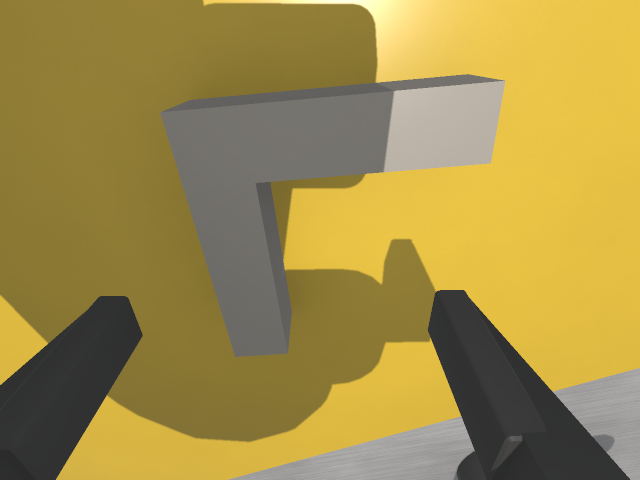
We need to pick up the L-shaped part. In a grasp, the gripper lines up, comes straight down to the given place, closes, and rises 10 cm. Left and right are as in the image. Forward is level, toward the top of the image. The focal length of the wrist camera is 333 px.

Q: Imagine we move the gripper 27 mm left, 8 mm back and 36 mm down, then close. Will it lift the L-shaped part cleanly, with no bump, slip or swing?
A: Yes.

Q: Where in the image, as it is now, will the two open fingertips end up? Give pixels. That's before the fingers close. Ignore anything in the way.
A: [115, 264] and [325, 260]

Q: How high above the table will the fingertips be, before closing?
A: 7 mm

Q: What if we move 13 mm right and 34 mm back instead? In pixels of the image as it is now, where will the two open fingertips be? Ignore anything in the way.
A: [207, 397] and [453, 392]

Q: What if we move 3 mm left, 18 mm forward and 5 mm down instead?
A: [112, 246] and [424, 240]

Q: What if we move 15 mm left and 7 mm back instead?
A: [90, 336] and [372, 331]
